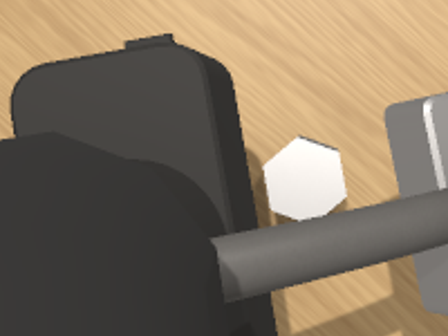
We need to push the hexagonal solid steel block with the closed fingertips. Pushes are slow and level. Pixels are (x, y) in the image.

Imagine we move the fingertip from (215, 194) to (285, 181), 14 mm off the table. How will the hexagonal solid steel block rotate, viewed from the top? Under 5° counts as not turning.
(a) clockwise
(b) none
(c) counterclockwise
b

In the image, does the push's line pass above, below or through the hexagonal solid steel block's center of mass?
Through it

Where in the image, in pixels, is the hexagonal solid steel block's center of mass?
(305, 178)

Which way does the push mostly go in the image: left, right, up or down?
right
